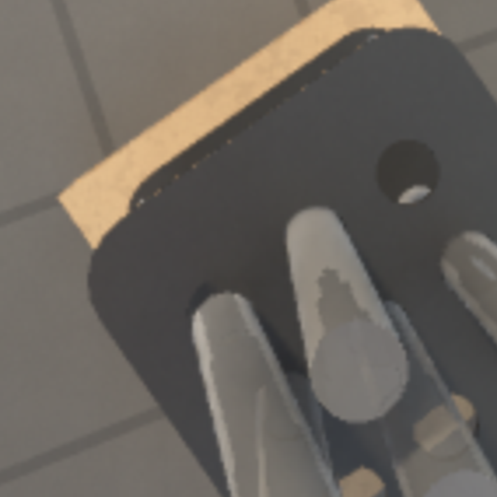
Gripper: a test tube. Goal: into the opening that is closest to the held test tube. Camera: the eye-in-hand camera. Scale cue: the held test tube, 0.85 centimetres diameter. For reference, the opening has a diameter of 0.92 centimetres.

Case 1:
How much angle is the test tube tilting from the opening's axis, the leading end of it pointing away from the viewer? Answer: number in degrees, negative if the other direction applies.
-1

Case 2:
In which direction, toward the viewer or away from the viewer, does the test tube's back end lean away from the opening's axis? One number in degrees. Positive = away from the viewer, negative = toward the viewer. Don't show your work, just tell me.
1

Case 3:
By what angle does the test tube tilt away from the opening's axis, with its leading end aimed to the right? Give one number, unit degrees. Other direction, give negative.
-8

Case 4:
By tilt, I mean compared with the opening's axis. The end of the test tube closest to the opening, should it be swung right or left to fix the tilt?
It should be swung right.

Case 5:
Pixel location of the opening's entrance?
(221, 311)

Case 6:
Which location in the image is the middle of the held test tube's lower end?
(224, 323)

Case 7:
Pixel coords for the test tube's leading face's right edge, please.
(252, 323)

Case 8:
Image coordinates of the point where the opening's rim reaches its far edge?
(218, 346)

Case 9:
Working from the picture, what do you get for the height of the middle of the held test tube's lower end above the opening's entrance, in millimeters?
4.1

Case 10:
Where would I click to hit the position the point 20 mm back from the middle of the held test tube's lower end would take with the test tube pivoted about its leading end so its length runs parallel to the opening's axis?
(219, 377)

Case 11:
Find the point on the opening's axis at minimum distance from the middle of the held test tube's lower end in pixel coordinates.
(220, 320)

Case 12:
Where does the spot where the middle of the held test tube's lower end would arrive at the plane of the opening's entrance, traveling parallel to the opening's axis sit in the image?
(224, 314)
